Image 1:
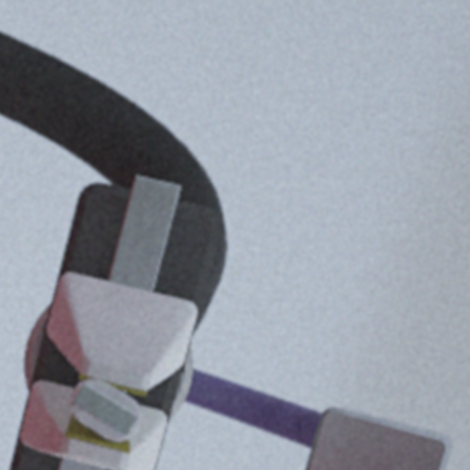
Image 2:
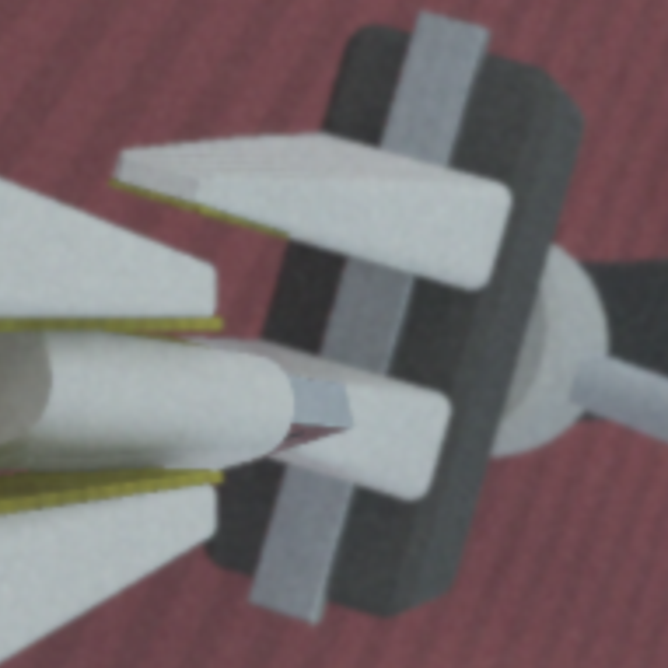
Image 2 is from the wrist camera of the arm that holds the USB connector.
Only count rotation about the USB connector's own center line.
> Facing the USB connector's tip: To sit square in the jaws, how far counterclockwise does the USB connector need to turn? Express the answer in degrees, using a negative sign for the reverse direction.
+17
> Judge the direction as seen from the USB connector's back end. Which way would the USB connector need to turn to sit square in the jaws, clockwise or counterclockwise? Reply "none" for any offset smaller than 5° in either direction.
Clockwise
